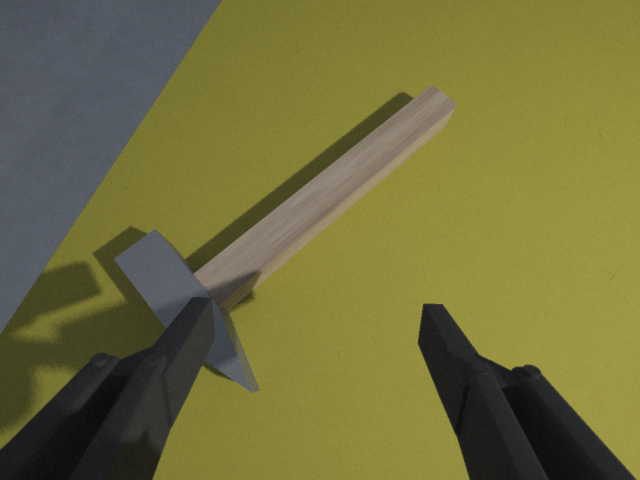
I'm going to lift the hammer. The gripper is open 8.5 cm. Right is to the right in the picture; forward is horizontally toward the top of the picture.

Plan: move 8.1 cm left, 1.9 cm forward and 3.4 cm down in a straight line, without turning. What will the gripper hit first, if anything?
Nothing
